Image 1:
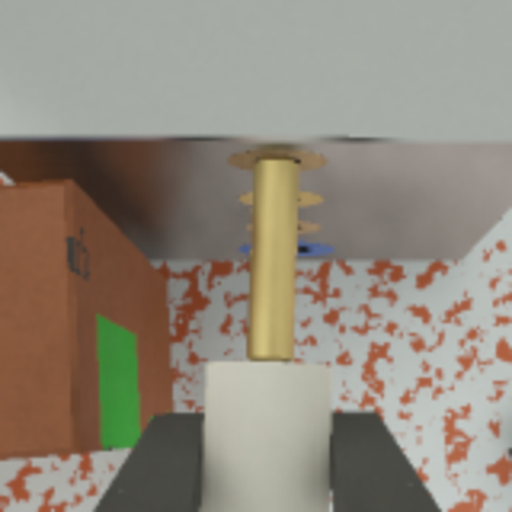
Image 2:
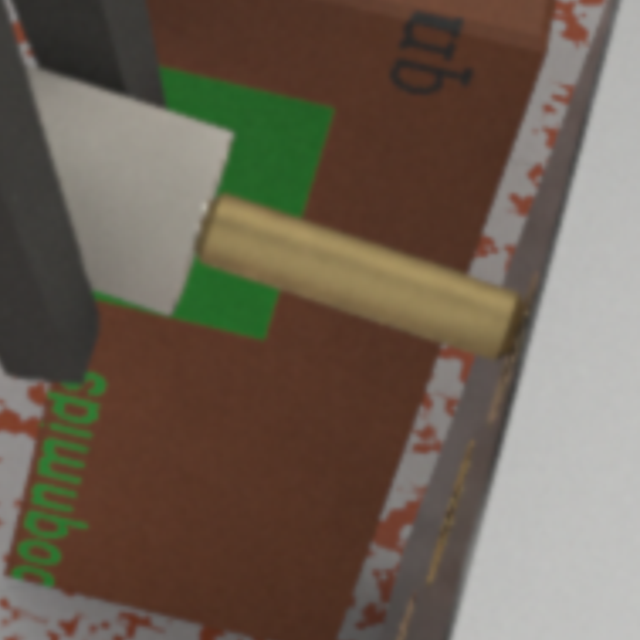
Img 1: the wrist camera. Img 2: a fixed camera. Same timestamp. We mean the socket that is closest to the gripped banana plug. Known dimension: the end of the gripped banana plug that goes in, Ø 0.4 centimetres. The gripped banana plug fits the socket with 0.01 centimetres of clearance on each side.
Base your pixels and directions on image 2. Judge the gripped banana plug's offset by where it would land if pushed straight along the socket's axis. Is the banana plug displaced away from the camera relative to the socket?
No
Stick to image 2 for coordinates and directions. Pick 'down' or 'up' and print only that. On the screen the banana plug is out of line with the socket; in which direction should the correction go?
down
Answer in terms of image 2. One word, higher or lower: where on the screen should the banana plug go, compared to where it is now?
lower
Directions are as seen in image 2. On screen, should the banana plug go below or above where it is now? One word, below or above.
below
